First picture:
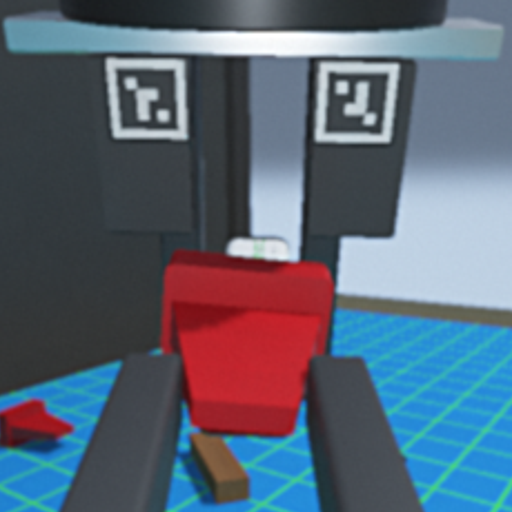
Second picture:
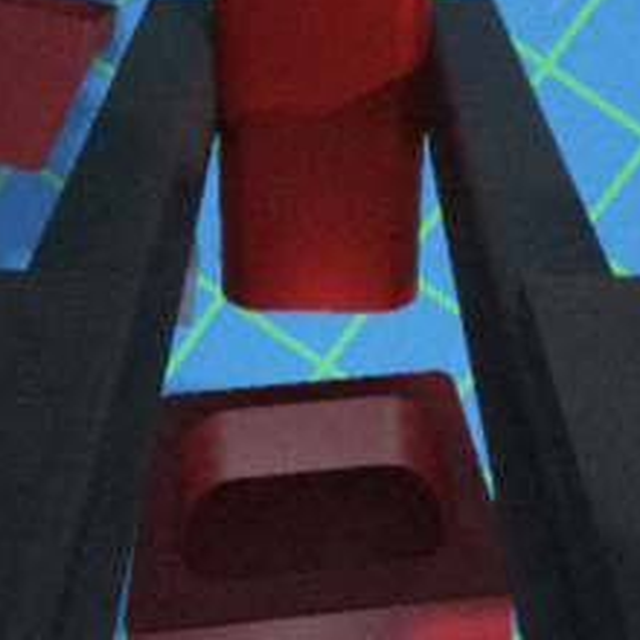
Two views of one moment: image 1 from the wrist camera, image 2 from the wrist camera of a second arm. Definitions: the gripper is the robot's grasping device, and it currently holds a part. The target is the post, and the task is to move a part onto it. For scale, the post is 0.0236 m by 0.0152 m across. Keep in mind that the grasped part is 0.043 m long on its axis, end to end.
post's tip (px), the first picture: (246, 414)
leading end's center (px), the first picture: (245, 308)
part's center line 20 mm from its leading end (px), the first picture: (244, 350)
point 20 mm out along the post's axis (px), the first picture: (242, 468)
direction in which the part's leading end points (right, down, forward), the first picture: [-0.01, -0.37, 0.93]
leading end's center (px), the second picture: (313, 477)
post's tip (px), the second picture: (319, 281)
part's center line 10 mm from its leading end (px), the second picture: (316, 559)
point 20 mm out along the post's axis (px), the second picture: (318, 411)
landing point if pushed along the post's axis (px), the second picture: (313, 471)
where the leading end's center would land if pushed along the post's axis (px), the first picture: (245, 307)

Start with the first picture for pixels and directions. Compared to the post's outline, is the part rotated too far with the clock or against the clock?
with

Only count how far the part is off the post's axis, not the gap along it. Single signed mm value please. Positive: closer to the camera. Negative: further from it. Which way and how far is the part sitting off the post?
26.1

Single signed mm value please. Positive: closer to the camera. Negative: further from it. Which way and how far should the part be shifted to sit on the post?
-26.1

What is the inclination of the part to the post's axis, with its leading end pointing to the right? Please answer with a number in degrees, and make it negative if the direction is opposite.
-2

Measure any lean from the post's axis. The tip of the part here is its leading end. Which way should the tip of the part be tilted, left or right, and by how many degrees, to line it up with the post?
Right, 2 degrees

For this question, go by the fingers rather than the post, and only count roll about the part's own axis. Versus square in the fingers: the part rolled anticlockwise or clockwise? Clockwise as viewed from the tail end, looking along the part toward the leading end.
clockwise
